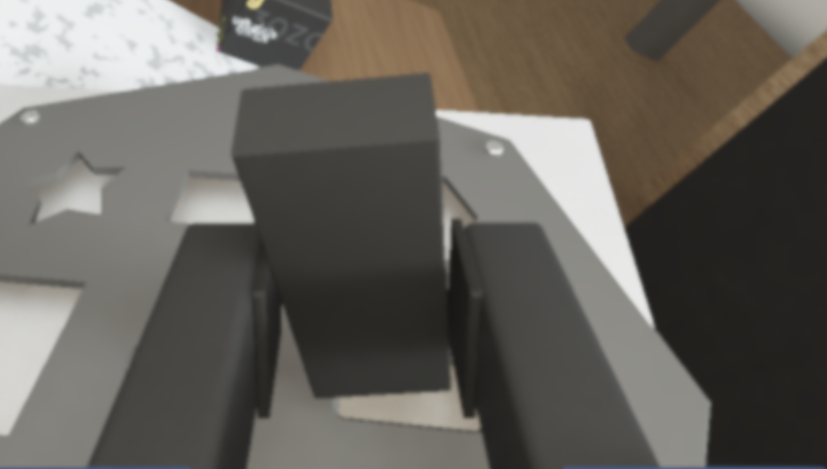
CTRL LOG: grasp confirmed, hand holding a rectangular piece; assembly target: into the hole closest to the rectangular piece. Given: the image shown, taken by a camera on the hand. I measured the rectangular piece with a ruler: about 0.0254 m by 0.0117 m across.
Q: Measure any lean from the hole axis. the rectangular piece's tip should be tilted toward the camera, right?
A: yes
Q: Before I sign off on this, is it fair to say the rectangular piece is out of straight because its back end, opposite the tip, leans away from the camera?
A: No
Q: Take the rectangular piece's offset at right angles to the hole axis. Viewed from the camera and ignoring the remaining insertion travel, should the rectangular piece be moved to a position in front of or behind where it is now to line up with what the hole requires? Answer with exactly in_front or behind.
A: behind
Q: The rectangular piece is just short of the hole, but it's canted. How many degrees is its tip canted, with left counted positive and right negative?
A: -6°
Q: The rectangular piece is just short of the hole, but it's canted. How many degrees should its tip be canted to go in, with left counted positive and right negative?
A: +6°
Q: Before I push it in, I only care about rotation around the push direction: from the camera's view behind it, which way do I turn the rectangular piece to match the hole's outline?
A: Clockwise
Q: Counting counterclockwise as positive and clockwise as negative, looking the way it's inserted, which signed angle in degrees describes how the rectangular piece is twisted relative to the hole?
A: 6°
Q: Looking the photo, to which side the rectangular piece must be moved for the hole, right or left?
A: Right
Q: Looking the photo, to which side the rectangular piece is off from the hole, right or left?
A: Left
